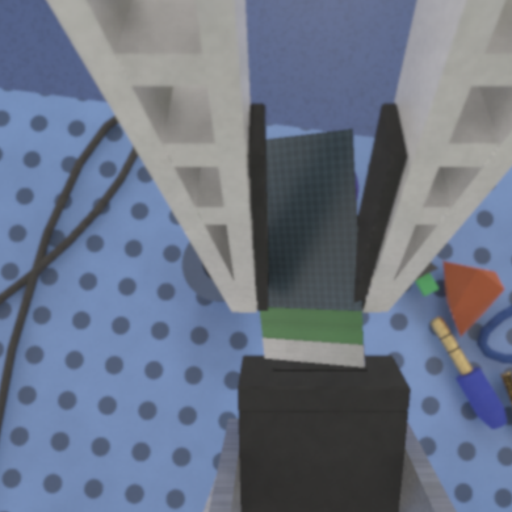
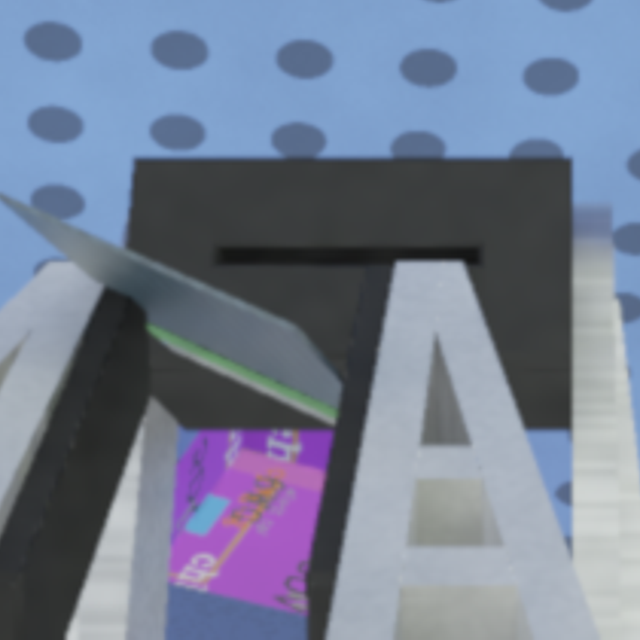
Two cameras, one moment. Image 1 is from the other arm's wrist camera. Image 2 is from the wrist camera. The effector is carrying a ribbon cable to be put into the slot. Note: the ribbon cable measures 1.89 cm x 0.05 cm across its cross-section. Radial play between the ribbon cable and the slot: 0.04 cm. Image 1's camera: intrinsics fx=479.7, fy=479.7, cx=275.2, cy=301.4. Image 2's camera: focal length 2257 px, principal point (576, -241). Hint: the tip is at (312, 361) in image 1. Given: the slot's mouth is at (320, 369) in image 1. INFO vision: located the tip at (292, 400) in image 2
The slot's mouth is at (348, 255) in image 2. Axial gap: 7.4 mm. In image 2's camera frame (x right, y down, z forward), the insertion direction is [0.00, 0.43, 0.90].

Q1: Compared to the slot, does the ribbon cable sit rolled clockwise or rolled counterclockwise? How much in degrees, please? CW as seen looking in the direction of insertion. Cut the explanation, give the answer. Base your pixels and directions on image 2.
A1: clockwise, 24°

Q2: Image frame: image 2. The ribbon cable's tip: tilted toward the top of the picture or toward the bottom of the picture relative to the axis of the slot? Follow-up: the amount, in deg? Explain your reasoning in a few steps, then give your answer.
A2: Tip at (292, 400)
30 mm back along its center line: (182, 297)
If it were straight, that would be at (232, 309)
The difference has a component of 13.4 px toward the top of the picture
At about 17.65 px/mm, that's 13.4 / 17.65 = 0.8 mm
Its back end leans asin(0.8 / 30) = 2° that way, so its tip points toward the bottom of the picture
So: down, 2°

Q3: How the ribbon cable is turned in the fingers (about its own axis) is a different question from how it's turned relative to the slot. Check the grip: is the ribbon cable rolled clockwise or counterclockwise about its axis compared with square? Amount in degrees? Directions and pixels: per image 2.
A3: clockwise, 24°

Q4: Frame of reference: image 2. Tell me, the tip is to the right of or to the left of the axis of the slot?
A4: left

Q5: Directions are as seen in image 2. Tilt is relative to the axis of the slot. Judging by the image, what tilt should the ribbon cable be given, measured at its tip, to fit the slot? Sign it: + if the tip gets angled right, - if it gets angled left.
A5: -6°

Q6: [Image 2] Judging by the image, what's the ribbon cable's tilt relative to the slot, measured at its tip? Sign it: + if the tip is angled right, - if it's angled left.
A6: 6°

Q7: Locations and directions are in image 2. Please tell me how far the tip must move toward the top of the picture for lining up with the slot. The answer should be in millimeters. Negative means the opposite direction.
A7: 11.8

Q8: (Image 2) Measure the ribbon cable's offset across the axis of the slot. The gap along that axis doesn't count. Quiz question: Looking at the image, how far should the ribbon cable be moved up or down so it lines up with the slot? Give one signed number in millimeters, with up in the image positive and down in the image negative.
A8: +11.8 mm

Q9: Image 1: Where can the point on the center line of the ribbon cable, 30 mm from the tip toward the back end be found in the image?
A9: (298, 190)

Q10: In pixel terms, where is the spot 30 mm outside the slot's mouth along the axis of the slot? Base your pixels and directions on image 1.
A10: (325, 224)

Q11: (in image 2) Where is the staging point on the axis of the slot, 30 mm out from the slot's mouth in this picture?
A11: (304, 143)

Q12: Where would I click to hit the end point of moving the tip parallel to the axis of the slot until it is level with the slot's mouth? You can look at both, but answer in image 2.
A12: (303, 418)

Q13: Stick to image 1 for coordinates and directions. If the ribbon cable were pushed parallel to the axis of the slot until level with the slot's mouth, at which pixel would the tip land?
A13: (311, 398)

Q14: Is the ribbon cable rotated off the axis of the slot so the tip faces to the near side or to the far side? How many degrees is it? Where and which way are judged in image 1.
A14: near side, 1°
